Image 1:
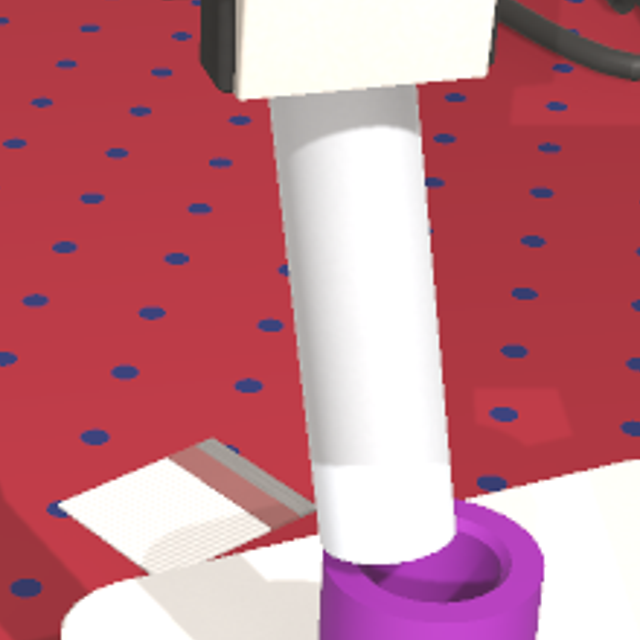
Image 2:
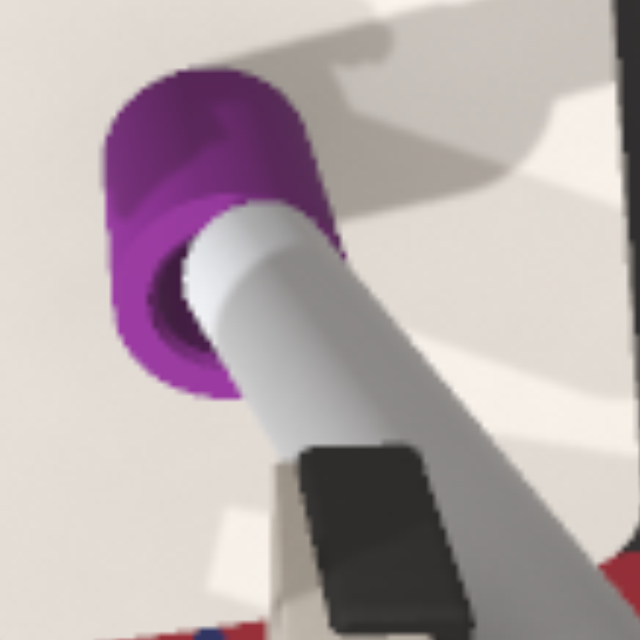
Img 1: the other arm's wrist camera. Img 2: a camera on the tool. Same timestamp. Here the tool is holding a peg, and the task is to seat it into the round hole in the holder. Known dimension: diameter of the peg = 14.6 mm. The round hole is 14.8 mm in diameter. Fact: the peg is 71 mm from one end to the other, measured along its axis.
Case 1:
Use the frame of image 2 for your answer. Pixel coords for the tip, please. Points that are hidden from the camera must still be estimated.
(256, 271)
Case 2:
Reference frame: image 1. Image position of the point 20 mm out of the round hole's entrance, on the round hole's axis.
(446, 397)
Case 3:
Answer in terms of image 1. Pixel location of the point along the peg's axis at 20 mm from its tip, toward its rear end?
(369, 360)
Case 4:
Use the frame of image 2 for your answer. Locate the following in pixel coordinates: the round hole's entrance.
(232, 298)
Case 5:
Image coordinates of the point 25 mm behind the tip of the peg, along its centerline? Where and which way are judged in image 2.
(347, 400)
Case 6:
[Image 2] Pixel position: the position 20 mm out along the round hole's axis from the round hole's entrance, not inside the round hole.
(255, 421)
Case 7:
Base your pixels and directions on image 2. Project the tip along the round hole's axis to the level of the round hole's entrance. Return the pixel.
(253, 257)
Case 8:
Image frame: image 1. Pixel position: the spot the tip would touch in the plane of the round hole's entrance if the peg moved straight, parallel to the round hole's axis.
(386, 552)
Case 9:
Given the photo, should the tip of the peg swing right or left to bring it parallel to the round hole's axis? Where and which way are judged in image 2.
Right
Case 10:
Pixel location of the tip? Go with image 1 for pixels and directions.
(387, 533)
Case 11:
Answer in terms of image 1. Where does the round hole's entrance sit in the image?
(433, 557)
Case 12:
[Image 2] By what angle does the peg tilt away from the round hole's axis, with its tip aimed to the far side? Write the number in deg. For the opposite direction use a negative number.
3
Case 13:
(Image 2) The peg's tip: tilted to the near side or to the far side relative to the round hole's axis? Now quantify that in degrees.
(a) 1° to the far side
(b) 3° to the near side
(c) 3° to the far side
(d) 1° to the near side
c
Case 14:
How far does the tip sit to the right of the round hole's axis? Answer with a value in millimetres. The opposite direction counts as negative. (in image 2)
3
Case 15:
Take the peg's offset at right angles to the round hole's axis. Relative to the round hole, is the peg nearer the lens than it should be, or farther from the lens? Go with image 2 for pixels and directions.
Nearer
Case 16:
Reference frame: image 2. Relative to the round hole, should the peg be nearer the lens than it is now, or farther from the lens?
Farther
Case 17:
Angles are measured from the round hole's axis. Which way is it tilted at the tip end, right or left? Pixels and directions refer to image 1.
right
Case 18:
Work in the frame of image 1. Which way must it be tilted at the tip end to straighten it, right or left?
left
